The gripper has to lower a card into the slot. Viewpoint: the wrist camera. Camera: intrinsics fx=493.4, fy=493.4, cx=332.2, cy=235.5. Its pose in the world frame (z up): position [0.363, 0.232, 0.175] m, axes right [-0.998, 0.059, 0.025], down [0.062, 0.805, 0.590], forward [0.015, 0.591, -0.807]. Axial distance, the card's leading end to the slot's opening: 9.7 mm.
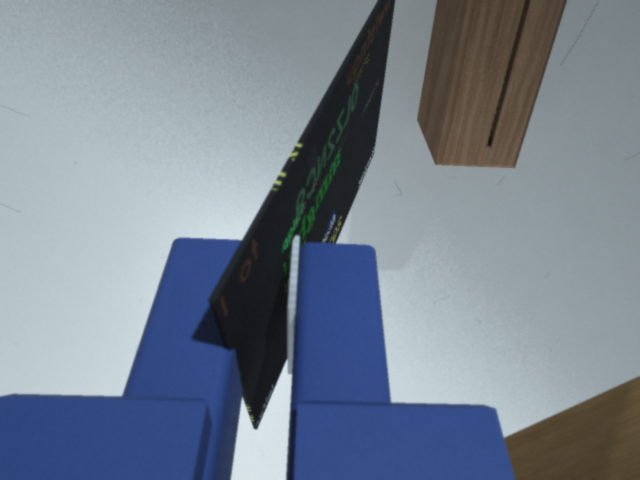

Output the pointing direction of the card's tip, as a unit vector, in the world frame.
[-0.37, -0.25, -0.90]
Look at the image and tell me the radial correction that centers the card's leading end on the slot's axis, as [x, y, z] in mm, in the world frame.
[-36.8, 0.3, 0.0]
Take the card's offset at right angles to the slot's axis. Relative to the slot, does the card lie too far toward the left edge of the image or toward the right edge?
It lies too far toward the left edge.
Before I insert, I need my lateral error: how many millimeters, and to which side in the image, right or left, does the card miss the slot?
37 mm, left
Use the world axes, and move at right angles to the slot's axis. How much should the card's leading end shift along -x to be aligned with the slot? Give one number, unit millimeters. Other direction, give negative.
37
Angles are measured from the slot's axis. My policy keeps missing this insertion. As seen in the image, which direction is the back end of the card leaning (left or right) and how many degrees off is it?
Left, 20 degrees
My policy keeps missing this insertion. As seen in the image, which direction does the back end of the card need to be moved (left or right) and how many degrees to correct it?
Right, 20 degrees
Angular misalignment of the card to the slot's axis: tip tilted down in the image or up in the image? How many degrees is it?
16 degrees up
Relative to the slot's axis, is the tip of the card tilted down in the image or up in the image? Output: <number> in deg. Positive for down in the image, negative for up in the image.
-16
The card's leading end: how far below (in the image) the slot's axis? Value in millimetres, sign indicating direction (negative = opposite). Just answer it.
2
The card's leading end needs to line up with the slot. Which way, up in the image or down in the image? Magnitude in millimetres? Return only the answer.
2 mm up
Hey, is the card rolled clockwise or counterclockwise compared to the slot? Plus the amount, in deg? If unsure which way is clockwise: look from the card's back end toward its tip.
1 degree clockwise
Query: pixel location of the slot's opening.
(513, 56)
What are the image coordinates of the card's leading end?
(383, 76)
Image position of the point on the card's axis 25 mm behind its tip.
(354, 138)
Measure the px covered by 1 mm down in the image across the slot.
3.8
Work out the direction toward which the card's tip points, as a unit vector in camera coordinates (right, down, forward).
[0.33, -0.76, 0.57]
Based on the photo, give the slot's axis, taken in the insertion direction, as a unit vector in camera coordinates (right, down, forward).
[-0.02, -0.59, 0.81]
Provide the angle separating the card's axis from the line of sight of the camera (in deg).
37
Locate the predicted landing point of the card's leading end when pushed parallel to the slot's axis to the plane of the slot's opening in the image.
(379, 64)
